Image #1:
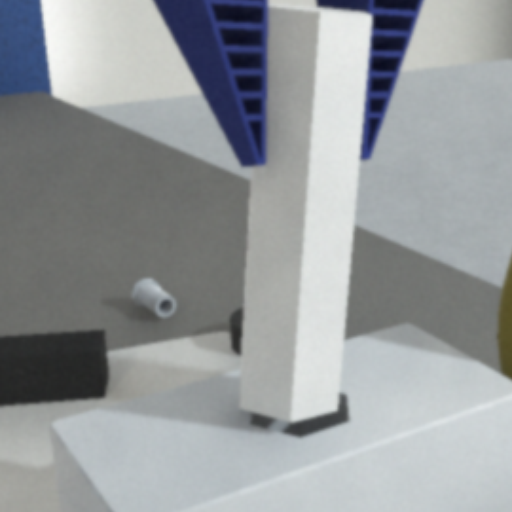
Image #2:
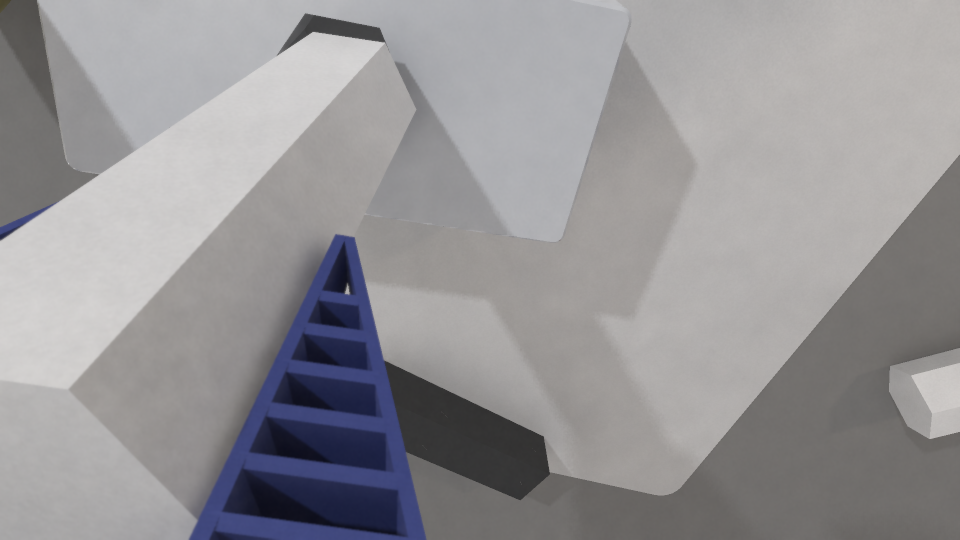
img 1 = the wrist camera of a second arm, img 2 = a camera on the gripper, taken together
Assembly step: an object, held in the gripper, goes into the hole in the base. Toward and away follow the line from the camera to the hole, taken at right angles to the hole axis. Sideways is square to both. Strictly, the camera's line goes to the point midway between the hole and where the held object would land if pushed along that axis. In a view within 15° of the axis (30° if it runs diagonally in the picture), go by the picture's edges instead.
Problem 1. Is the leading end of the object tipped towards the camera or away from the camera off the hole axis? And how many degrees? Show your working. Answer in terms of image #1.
Leading end at [287, 397]
50 mm back along its center line: [298, 249]
If it were straight, that would be at [282, 252]
The difference has a component of 2.7 px away from the camera
At about 1.07 px/mm, that's 2.7 / 1.07 = 2.5 mm
Its rear end leans asin(2.5 / 50) = 3° that way, so its leading end points towards the camera
Final answer: 3° towards

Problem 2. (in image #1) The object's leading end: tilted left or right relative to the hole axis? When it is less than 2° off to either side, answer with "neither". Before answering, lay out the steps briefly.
Leading end at [287, 397]
50 mm back along its center line: [298, 249]
If it were straight, that would be at [282, 252]
The difference has a component of 15.2 px right
At about 3.26 px/mm, that's 15.2 / 3.26 = 4.7 mm
Its rear end leans asin(4.7 / 50) = 5° that way, so its leading end points left
Final answer: Left

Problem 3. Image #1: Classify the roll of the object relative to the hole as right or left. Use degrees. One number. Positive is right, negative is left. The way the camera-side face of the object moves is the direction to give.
+4

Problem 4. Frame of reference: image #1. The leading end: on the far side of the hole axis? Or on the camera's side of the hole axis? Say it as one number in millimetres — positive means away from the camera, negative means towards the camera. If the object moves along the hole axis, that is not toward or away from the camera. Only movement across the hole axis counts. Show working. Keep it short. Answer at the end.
Image #1: leading end at [287, 397], hole at [300, 409]
Image #2: leading end at [348, 99], hole at [338, 83]
Let g be the gap along the axis, d the offset away from image #1's camera, and s the offset to the right in image #1
s ≈ -4.0 mm
In image #1 it looks 3.9 mm out along the axis: 0.88 g + 0.48 d = 3.9
In image #2 it looks 2.2 mm out along the axis: 0.32 g + 0.94 d - 0.11 s = 2.2
Solving: g = 4.2 mm, d = 0.4 mm
Final answer: +0.4

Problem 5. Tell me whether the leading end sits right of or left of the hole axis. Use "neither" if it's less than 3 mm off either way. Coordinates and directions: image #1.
Left

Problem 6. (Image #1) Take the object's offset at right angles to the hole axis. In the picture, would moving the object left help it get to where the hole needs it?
No
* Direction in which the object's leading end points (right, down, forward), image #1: [-0.09, 0.95, 0.29]
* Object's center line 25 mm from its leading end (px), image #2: [320, 131]
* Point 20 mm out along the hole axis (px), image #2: [325, 108]
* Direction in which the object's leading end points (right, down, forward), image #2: [0.06, -0.53, 0.85]
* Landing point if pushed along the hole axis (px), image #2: [350, 94]
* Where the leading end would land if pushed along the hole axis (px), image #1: [287, 409]
